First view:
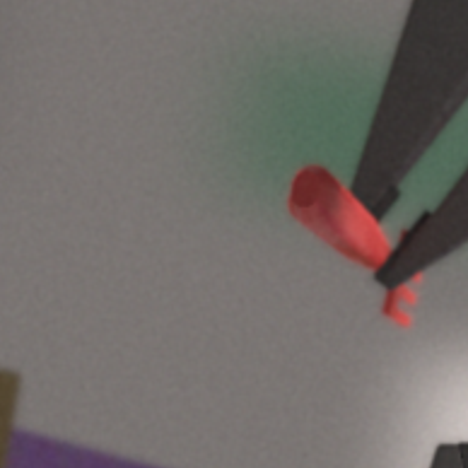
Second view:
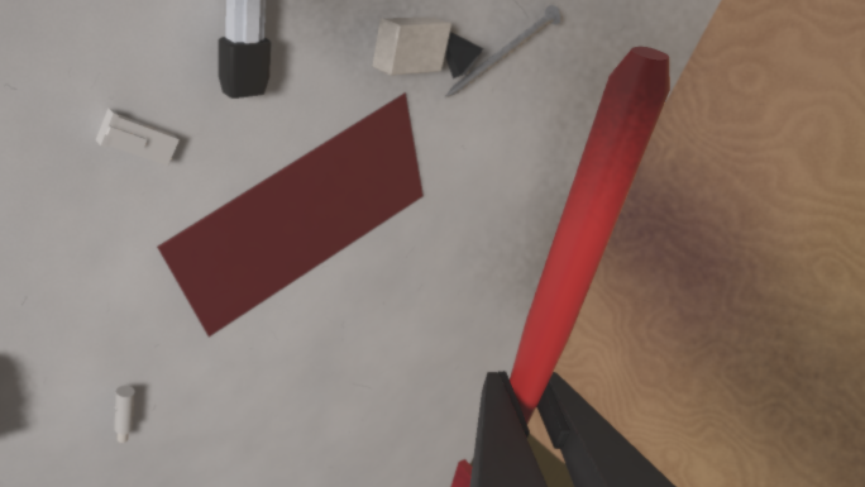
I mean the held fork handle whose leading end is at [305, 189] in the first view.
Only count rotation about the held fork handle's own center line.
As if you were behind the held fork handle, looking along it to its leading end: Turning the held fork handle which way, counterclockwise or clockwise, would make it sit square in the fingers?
Counterclockwise
